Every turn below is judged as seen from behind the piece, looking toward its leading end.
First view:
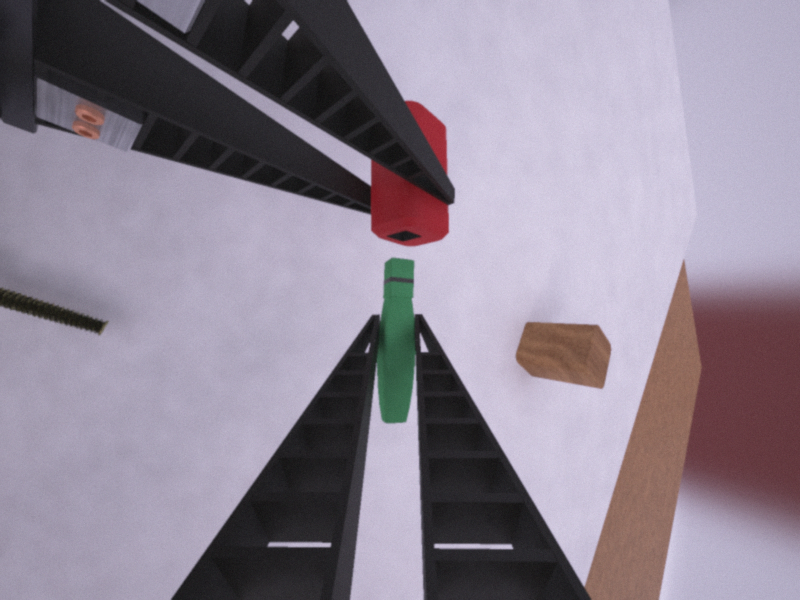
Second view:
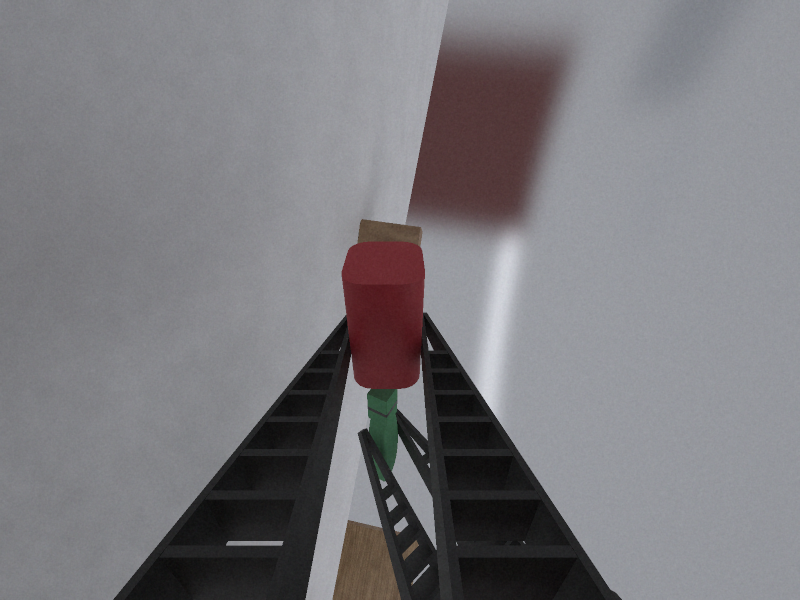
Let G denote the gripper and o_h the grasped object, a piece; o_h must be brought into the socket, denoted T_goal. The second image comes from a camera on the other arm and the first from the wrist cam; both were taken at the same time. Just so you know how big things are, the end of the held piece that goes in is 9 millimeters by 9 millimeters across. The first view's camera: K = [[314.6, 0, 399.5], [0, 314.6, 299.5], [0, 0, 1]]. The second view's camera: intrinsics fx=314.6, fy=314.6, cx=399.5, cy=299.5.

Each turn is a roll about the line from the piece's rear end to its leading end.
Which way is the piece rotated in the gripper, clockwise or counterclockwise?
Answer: clockwise
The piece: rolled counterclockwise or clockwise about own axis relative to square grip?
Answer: clockwise
